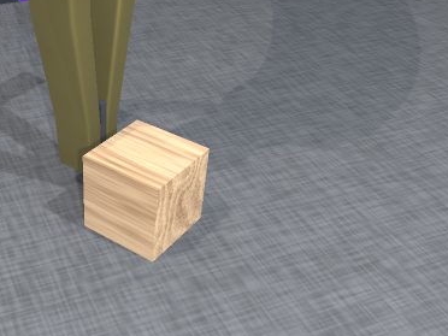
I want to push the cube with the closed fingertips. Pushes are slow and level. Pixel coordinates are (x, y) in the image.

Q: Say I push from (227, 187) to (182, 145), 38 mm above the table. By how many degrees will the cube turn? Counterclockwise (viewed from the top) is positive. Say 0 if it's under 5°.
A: 35
